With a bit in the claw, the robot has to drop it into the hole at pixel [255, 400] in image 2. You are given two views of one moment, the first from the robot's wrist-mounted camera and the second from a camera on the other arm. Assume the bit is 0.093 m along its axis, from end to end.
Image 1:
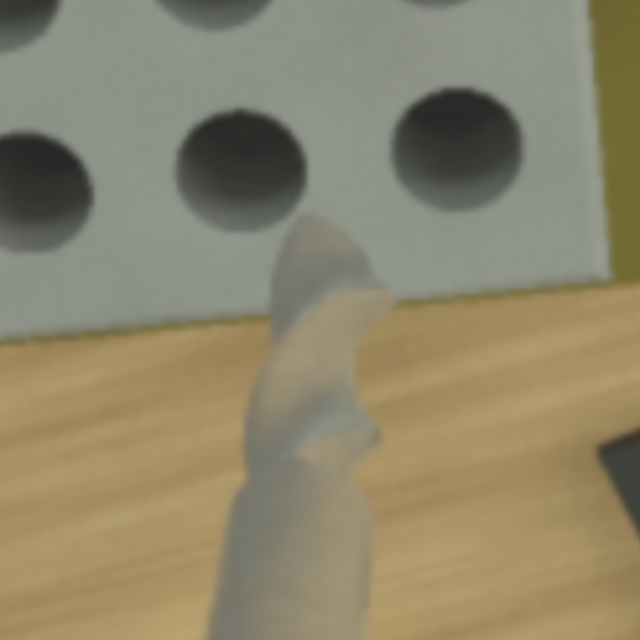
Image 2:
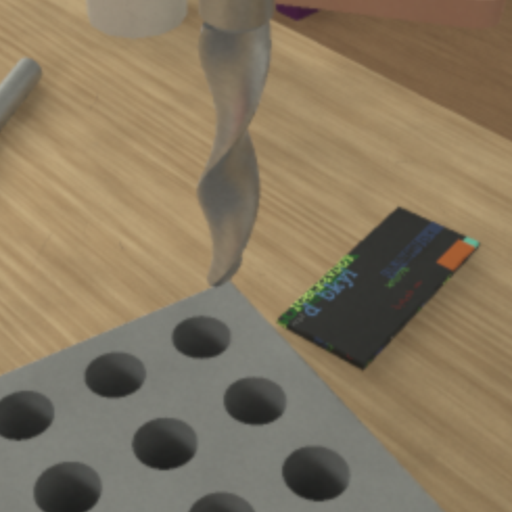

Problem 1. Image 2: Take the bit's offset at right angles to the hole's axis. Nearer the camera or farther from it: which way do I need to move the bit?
Nearer the camera.
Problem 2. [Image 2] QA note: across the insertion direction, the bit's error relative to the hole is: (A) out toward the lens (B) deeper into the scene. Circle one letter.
B
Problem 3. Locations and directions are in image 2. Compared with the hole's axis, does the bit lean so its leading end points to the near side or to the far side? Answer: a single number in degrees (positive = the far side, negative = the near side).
2
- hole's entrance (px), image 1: (241, 171)
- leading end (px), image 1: (337, 261)
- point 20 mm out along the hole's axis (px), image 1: (232, 248)
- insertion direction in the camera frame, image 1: [0.02, -0.42, 0.91]
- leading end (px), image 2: (224, 268)
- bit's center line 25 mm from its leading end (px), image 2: (229, 160)
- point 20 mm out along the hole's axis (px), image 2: (259, 332)
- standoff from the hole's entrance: 29.3 mm
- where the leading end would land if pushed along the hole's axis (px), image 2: (222, 372)
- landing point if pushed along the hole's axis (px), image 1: (341, 147)
